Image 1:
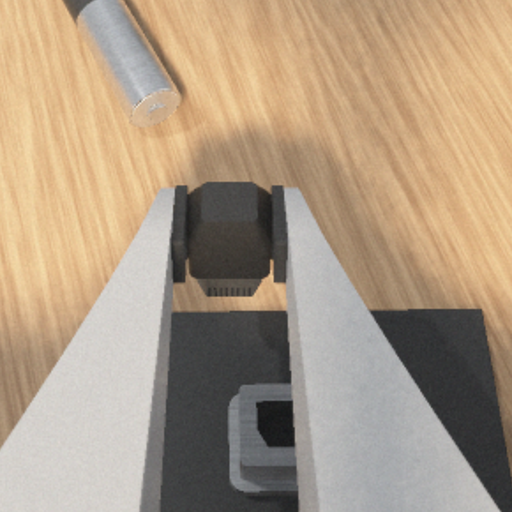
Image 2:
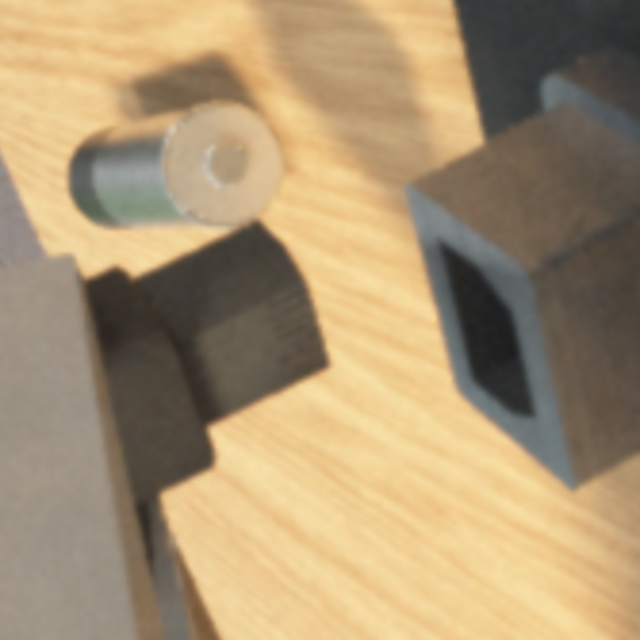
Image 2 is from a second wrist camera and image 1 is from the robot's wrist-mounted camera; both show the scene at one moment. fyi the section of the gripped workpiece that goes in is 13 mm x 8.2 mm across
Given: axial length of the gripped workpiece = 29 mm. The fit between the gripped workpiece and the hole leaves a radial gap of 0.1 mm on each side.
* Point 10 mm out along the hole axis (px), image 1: (295, 409)
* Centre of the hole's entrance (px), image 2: (489, 337)
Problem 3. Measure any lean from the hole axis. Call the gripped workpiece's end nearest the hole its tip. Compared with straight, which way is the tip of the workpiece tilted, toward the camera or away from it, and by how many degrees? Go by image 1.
Toward the camera, 4°
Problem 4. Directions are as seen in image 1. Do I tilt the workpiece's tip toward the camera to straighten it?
No.
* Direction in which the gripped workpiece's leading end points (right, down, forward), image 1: [0.00, 0.60, 0.80]
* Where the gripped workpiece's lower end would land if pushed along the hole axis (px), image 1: (229, 282)
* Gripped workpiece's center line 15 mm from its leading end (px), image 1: (229, 241)
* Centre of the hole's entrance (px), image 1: (292, 423)
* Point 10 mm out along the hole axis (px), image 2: (365, 406)
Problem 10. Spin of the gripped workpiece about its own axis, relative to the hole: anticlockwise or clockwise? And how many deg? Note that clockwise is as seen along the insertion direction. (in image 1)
1 deg clockwise
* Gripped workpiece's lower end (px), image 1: (229, 278)
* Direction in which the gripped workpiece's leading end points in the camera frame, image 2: [0.90, -0.42, 0.14]
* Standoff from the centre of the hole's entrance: 2.0 mm
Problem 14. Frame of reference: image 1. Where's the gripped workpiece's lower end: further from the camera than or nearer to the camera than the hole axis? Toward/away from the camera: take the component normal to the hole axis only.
Further
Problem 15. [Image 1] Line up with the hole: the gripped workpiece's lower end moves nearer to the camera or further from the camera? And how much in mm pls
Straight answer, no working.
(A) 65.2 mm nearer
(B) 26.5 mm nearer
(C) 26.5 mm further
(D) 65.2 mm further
B
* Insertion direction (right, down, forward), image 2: [0.87, -0.45, 0.20]
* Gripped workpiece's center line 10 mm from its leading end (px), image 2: (192, 352)
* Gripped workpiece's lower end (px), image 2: (299, 300)
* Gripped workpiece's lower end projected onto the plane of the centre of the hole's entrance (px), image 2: (320, 289)
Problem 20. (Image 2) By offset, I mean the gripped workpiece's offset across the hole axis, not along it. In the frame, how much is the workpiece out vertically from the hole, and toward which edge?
9.1 mm, toward the top edge
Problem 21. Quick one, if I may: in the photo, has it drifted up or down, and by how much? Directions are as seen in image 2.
Up, 9.1 mm
